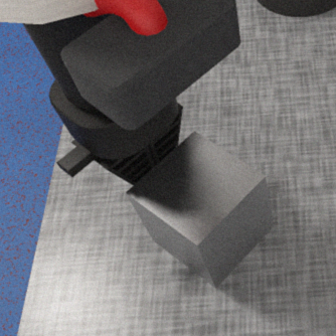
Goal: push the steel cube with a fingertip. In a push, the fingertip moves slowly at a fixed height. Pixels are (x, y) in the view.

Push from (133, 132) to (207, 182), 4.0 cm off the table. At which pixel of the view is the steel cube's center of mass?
(205, 210)

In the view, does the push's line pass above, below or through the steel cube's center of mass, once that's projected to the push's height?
Above it

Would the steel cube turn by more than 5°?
Yes.
